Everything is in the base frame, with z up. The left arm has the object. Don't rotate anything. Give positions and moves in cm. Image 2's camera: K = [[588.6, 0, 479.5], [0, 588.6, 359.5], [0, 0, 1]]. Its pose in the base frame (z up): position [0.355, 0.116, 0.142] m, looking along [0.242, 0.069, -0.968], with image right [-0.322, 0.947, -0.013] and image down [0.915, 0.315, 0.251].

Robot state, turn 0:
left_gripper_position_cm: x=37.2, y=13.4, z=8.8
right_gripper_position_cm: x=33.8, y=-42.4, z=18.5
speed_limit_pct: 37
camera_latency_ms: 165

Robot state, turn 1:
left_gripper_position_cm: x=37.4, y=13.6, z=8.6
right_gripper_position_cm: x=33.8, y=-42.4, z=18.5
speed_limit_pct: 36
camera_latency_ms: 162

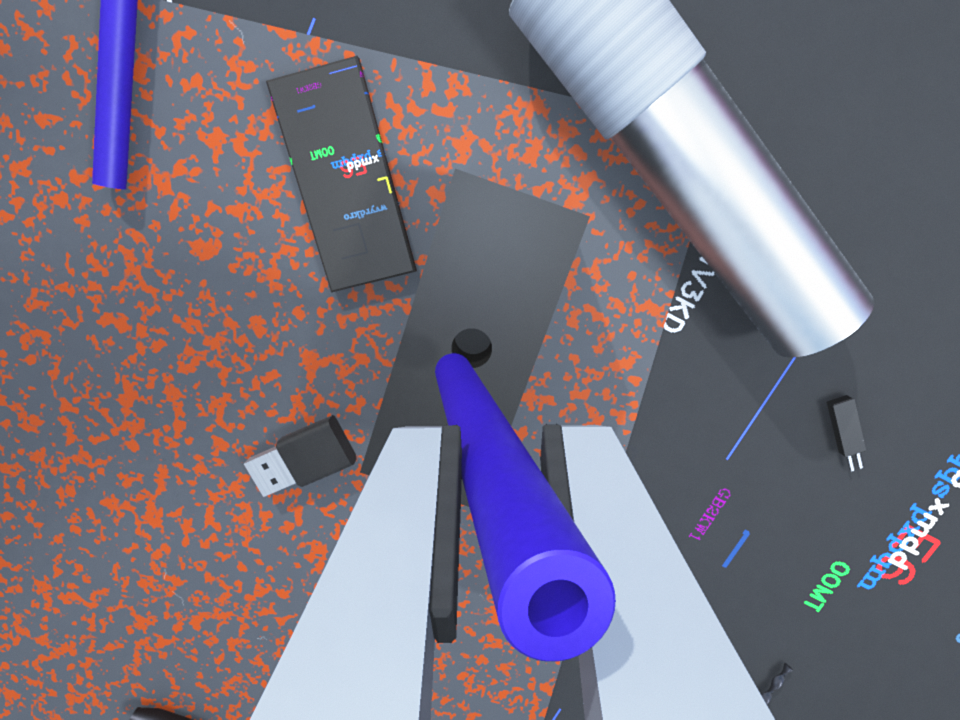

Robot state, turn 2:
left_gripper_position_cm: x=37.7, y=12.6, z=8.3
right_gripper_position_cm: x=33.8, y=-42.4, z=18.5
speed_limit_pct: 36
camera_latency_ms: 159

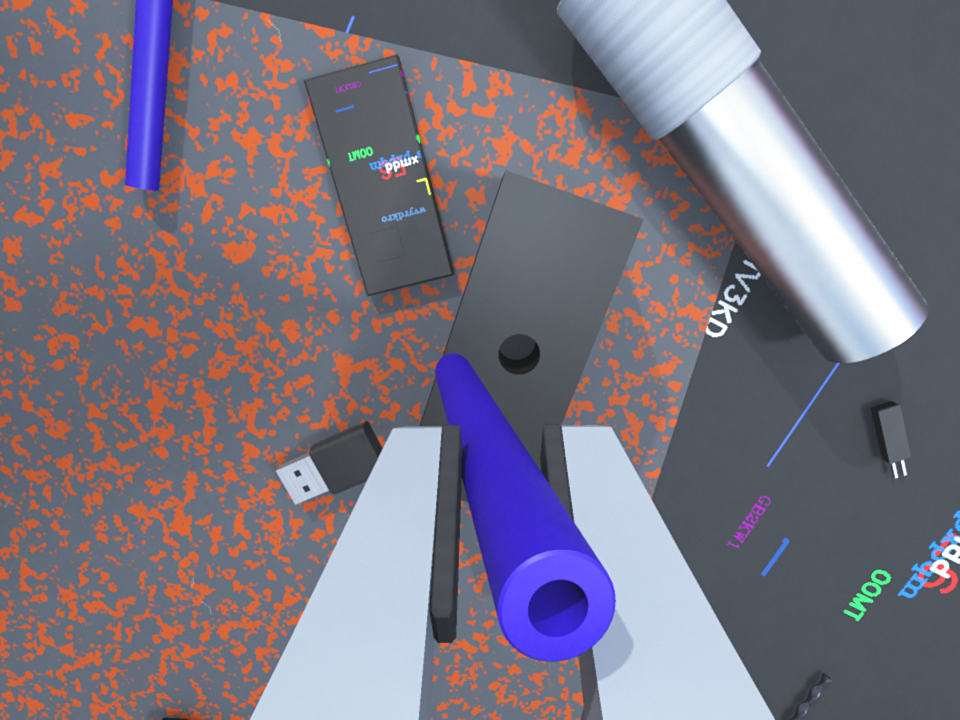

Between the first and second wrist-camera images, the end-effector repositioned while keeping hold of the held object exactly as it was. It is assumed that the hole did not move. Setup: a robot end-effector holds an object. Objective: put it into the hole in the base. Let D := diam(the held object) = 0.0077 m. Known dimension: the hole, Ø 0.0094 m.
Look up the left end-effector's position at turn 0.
x=37.2, y=13.4, z=8.8
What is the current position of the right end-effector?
x=33.8, y=-42.4, z=18.5
